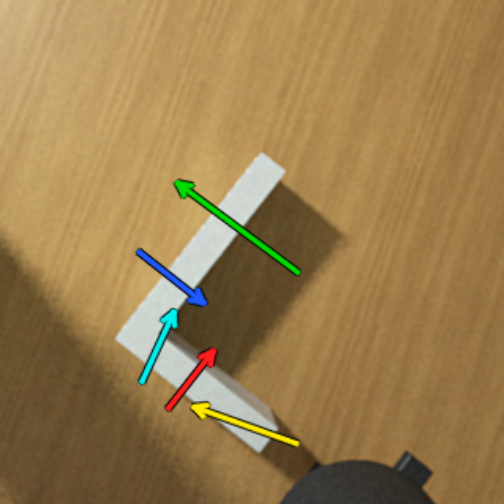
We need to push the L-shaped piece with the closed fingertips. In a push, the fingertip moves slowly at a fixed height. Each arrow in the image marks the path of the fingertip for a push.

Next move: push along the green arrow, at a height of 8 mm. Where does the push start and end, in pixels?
From (297, 272) to (177, 183)

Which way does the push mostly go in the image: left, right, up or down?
left

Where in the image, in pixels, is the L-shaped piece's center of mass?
(203, 304)

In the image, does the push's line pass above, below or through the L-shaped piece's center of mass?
Above it

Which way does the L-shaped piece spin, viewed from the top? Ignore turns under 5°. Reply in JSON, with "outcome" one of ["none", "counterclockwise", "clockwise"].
{"outcome": "counterclockwise"}
